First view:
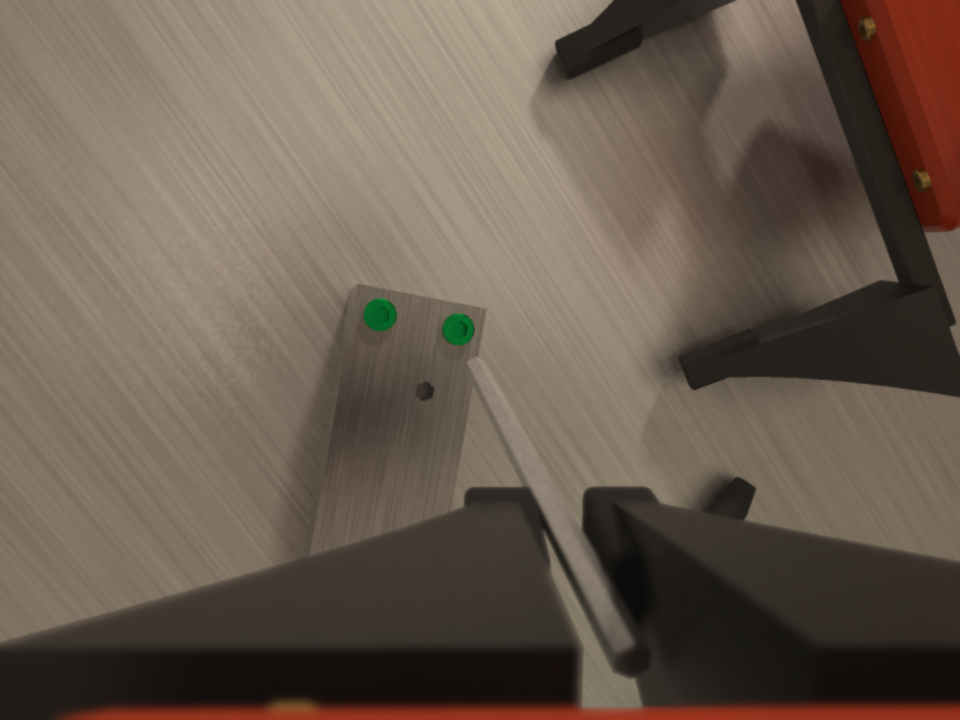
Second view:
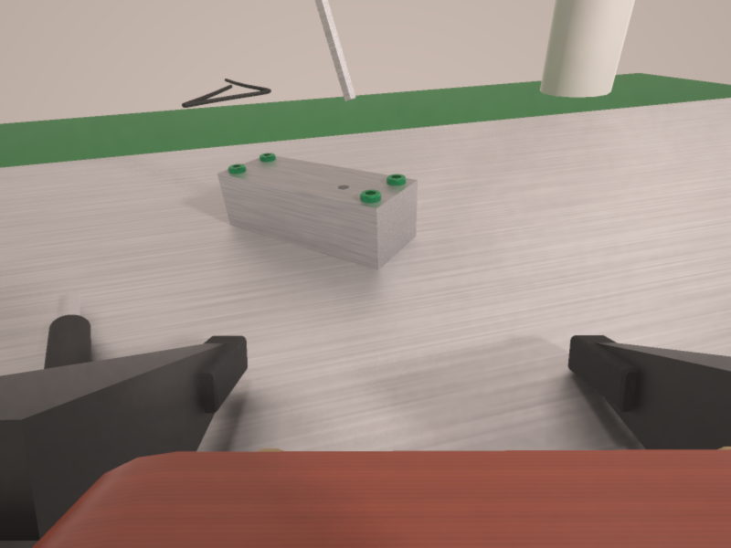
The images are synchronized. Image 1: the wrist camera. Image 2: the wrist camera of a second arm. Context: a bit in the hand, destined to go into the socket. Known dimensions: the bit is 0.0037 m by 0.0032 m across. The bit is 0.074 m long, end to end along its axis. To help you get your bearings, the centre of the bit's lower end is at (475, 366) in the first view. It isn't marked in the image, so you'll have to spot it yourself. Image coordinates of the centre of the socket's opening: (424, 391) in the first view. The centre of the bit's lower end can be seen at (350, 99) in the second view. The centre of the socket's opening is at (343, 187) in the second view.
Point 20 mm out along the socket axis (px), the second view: (338, 127)
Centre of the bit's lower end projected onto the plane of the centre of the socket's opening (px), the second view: (356, 193)
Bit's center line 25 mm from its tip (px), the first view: (506, 423)
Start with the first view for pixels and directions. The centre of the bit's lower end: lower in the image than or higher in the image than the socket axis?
Higher
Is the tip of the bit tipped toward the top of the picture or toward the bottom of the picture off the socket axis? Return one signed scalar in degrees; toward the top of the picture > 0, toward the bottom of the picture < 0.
17
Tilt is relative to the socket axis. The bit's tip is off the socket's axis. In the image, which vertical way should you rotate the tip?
Down
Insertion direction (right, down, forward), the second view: [0.04, 0.84, 0.54]
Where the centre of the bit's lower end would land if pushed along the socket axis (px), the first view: (444, 359)
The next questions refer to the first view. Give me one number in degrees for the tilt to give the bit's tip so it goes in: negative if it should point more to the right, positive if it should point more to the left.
+2°
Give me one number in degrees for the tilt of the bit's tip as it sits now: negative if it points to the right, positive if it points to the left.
-2°
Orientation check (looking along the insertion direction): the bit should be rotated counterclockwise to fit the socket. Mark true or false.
False
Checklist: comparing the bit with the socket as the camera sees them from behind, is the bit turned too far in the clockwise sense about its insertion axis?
No
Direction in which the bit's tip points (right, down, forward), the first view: [-0.18, -0.32, 0.93]
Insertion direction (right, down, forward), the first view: [-0.23, -0.04, 0.97]
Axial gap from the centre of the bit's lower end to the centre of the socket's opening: 28.9 mm
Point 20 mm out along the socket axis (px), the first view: (442, 399)
